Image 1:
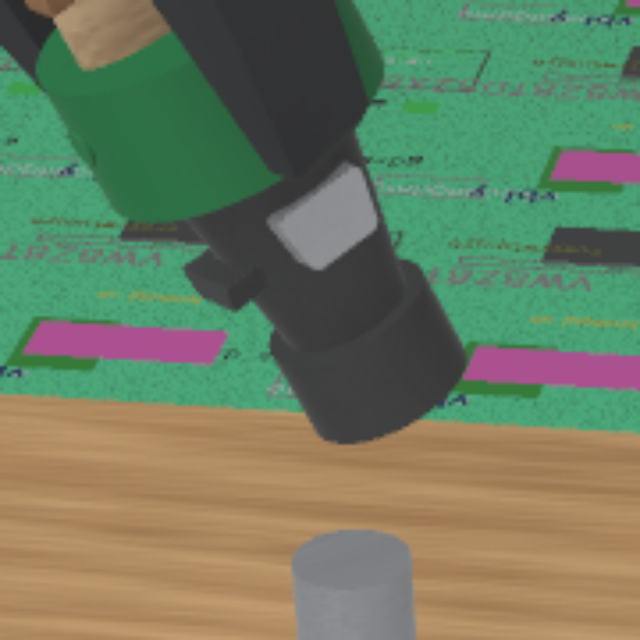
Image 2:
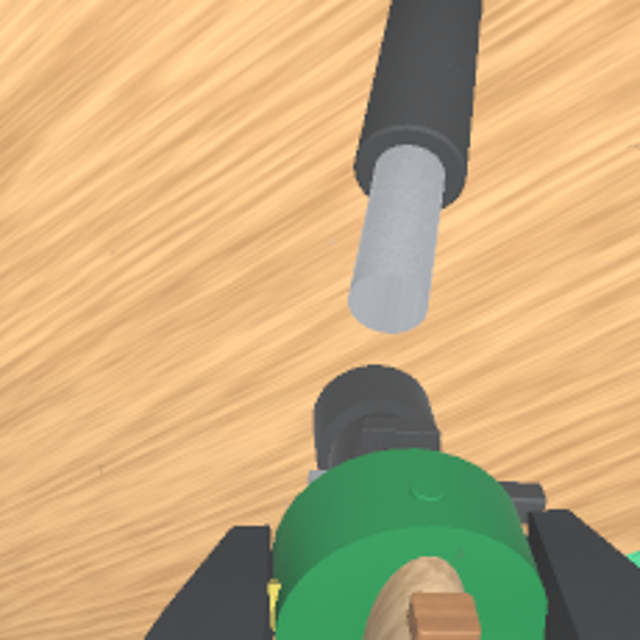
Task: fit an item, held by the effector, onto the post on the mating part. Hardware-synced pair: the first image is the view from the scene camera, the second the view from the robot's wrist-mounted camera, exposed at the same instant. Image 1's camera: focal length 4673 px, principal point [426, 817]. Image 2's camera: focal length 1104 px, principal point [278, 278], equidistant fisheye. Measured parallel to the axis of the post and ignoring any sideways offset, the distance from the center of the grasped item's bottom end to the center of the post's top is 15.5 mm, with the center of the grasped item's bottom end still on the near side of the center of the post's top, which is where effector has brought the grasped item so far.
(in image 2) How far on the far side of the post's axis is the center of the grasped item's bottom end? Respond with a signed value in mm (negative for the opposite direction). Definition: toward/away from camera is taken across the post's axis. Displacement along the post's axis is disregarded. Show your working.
Image 2: leading end at [371, 416], post at [387, 304]
Image 1: leading end at [391, 392], post at [351, 559]
Let g be the gap along the axis, d the offset away from image 2's camera, and s the offset to the right in image 2
s ≈ 0.5 mm
In image 2 it looks 14.8 mm out along the axis: 0.7 g + 0.72 d = 14.8
In image 1 it looks 4.7 mm across the axis (right is positive): 0.88 d - 0.48 s = 4.7
Solving: g = 15.4 mm, d = 5.6 mm
=> 5.6

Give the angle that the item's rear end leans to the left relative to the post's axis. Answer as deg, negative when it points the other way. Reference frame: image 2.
-11

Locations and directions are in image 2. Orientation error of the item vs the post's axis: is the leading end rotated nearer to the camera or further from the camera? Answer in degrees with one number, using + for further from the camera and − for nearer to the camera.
20
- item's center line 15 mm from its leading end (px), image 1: [318, 261]
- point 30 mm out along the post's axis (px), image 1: [332, 268]
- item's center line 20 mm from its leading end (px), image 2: [388, 503]
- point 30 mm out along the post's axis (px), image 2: [356, 477]
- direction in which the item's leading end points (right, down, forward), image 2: [-0.03, -0.40, 0.92]
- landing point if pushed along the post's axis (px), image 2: [386, 333]
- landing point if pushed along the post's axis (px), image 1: [400, 539]
